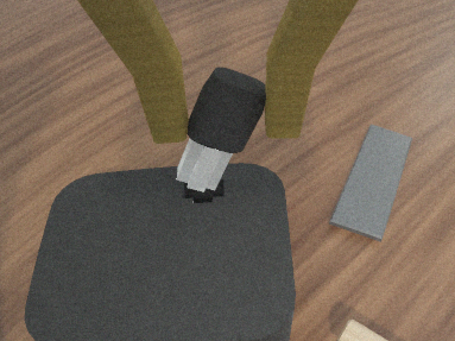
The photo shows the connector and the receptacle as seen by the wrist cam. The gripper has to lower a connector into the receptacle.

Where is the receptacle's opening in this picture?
[203, 188]

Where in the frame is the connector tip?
[195, 179]

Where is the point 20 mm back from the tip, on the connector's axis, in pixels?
[221, 123]

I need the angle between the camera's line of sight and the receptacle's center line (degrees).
45

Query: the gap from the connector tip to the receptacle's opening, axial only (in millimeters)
3.8

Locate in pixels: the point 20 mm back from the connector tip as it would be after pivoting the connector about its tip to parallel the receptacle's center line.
[188, 125]

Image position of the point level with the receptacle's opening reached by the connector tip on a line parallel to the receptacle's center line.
[197, 188]

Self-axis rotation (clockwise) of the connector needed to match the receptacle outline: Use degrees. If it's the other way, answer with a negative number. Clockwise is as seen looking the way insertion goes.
0

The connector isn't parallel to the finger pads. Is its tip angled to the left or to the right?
Left

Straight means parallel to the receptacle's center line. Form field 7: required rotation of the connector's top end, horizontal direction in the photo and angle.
Left, 25°

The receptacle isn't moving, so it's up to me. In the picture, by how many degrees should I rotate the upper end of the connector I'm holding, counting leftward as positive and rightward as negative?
25°

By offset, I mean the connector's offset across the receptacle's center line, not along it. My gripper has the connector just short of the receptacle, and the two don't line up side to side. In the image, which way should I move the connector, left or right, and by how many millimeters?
Right, 1.7 mm

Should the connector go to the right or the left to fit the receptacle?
It should go to the right.

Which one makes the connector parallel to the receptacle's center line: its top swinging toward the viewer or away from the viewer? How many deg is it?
5° toward

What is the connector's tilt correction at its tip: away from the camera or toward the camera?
The tip needs 5° away from the camera.

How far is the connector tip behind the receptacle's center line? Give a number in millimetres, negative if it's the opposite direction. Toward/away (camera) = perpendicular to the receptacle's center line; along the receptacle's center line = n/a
0.5
